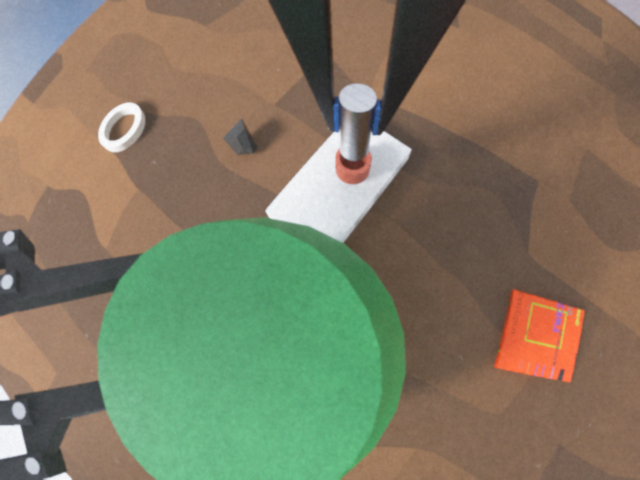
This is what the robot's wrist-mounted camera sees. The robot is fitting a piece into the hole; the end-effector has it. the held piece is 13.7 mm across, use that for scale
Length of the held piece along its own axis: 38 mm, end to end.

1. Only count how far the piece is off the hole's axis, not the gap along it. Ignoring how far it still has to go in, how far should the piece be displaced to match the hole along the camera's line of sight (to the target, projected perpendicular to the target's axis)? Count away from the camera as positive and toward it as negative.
+4.2 mm
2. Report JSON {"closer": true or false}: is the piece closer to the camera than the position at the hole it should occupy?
{"closer": true}
